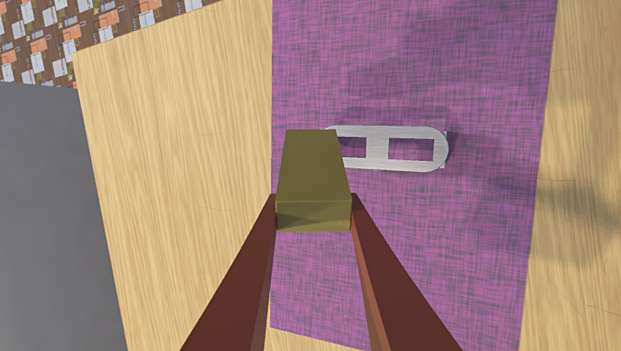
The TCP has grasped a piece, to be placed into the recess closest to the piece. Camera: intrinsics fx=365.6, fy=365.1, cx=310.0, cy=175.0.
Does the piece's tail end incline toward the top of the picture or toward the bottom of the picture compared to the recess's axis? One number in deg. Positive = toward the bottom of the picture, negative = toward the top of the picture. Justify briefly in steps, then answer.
Leading end at (310, 140)
50 mm back along its center line: (312, 175)
If it were straight, that would be at (273, 143)
The difference has a component of 36.1 px toward the bottom of the picture
At about 2.02 px/mm, that's 36.1 / 2.02 = 17.9 mm
Its tail end leans asin(17.9 / 50) = 21° that way, so its leading end points toward the top of the picture
Final answer: 21
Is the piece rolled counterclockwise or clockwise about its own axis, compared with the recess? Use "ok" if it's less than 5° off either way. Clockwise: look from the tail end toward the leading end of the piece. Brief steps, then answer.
Across its leading end, its midline runs from (287, 140) to (334, 140)
Matched to the recess, that would run from (287, 141) to (334, 139)
So it's rolled about 2° clockwise
Final answer: ok
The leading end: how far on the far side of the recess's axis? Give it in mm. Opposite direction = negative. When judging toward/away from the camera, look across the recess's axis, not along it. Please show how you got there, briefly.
Leading end at (310, 140), recess at (346, 146)
Gap along the axis ≈ 56.2 mm
Pushed straight in, it lands at (338, 137)
Its miss has a component of 6.8 px to the far side
Scale that way ≈ 1.27 px/mm
Offset = 6.8 / 1.27 = 5.4 mm
Final answer: 5.4
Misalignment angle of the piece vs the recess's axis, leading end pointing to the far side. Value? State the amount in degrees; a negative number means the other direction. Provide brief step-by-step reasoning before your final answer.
Leading end at (310, 140)
50 mm back along its center line: (312, 175)
If it were straight, that would be at (273, 143)
The difference has a component of 28.8 px to the near side
At about 1.84 px/mm, that's 28.8 / 1.84 = 15.7 mm
Its tail end leans asin(15.7 / 50) = 18° that way, so its leading end points to the far side
Final answer: 18
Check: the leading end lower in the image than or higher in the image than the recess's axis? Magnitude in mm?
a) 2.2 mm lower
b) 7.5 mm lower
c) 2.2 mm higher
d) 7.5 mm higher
d
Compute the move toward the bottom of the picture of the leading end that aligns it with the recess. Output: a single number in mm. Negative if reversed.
7.5
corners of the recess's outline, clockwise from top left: (326, 136), (366, 137), (365, 158), (326, 156)
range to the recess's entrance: 27.9 cm
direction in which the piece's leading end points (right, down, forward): [-0.01, -0.43, 0.90]
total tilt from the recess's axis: 28°
